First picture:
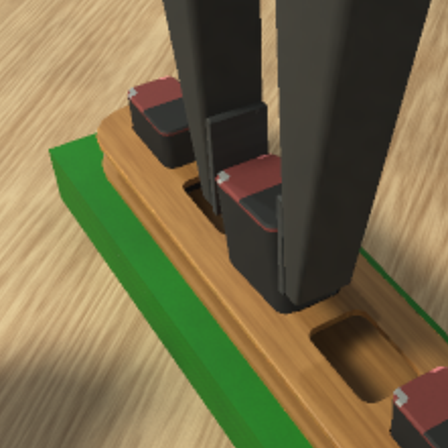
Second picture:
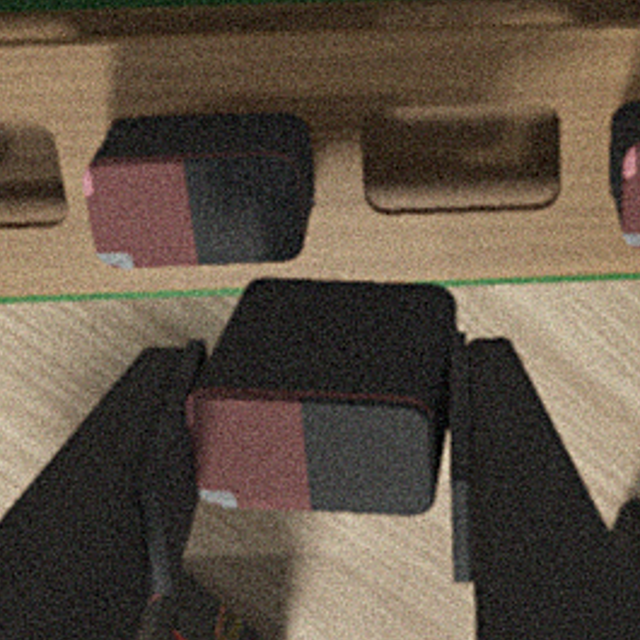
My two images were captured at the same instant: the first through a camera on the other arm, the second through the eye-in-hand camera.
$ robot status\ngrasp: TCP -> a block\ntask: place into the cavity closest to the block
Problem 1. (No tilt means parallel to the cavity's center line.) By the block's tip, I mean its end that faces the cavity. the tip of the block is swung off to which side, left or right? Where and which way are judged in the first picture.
right
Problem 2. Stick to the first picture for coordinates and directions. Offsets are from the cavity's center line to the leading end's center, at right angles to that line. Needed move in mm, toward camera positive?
5.4 mm
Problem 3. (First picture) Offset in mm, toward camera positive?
-5.4 mm
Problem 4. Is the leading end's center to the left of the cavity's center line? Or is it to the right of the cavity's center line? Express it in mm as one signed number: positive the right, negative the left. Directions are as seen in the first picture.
-17.4
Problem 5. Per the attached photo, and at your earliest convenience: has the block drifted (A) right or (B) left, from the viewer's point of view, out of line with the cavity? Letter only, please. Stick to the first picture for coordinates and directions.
B
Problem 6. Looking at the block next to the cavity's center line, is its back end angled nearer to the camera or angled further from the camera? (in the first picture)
Further
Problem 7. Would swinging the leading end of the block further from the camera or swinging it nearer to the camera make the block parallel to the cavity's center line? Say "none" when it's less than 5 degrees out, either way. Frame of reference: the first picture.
Further
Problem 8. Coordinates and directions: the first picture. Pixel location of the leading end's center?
(283, 274)
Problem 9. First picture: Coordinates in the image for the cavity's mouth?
(363, 354)
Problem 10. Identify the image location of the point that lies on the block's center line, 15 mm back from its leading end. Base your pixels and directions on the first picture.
(276, 217)
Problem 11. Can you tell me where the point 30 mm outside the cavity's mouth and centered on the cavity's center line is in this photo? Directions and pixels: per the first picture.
(365, 257)
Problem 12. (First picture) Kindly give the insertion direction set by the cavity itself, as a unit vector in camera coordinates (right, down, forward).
[-0.01, 0.72, 0.69]
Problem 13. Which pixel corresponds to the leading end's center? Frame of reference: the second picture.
(352, 331)
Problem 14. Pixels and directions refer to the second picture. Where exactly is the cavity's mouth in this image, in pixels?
(461, 160)
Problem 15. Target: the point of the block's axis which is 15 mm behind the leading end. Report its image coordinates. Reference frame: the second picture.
(325, 412)
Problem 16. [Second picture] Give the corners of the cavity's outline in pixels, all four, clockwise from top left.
(357, 109), (562, 102), (561, 209), (365, 216)
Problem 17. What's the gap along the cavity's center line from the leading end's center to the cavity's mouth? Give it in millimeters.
20.2 mm
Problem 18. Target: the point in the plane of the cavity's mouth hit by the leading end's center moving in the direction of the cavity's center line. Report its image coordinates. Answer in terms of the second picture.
(363, 243)
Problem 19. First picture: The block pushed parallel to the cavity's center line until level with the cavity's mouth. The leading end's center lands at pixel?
(287, 338)
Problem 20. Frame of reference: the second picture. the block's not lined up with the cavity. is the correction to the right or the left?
to the right
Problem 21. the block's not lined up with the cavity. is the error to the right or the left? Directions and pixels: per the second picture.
to the left
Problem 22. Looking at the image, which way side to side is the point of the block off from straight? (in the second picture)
Right
